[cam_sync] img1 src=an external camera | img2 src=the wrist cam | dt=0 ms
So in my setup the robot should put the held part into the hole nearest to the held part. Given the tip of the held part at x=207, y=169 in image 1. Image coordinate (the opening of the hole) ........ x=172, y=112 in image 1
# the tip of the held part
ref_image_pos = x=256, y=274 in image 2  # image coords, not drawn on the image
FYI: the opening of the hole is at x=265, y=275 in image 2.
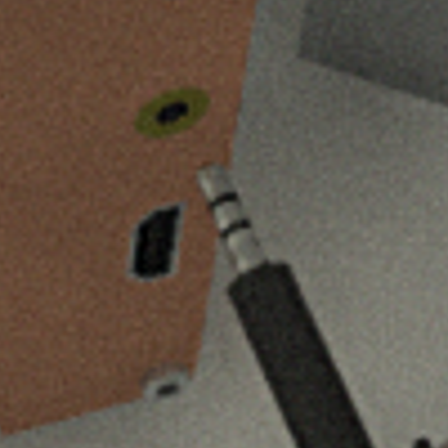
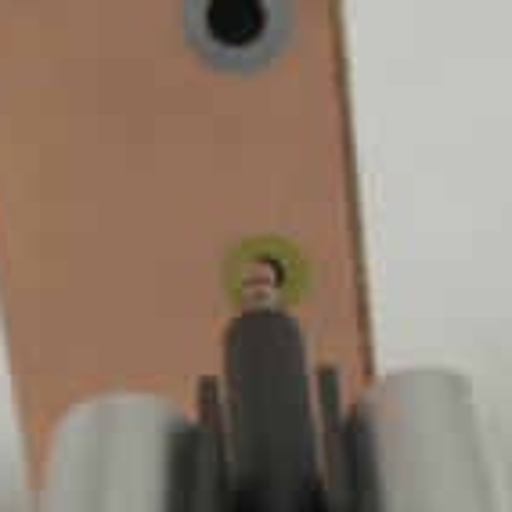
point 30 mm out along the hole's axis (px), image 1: x=270, y=336
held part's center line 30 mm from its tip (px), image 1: x=320, y=415
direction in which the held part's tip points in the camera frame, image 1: [-0.34, -0.74, 0.59]
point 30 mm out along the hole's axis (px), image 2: x=264, y=400
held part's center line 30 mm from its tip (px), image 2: x=272, y=436
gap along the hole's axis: 11.1 mm
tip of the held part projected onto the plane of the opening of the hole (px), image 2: x=257, y=235
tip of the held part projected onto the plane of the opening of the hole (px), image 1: x=172, y=89

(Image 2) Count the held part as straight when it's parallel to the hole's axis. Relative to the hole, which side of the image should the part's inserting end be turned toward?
Right

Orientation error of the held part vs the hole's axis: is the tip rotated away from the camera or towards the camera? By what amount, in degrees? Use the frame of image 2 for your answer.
towards, 5 degrees

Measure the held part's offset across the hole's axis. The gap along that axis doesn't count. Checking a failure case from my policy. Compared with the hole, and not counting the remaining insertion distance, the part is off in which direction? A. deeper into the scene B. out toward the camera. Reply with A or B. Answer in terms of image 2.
B

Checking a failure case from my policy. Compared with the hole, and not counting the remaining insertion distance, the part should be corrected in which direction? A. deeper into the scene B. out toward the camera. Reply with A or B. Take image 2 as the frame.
A

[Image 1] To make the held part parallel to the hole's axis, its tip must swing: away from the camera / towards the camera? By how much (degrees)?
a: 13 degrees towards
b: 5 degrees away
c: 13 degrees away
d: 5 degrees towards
b

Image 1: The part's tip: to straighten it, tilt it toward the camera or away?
Away, by 5°.
